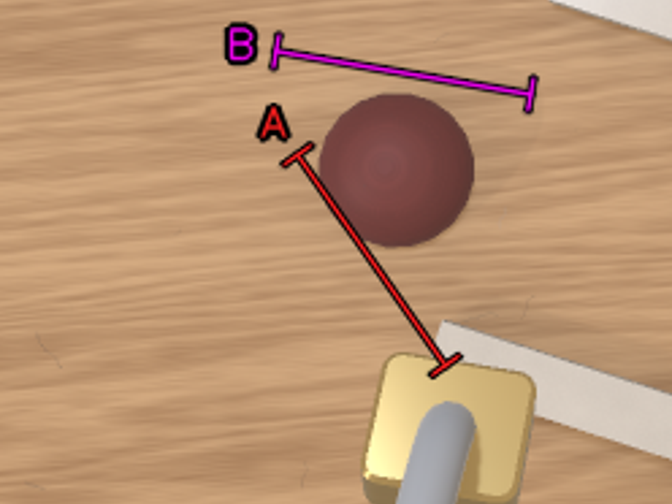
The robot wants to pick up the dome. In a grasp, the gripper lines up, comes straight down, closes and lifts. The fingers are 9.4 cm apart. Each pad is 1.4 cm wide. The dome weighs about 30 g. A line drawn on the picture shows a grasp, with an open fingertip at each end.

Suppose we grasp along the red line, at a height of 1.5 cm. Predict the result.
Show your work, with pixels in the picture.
Open fingertips: (297, 155) and (445, 365)
Way in: clear.
The fingers overlap it by 0.8 cm from their tips.
They only catch its edge, so the first finger pushes it aside.
Answer: A finger catches its edge, and pushes it aside.
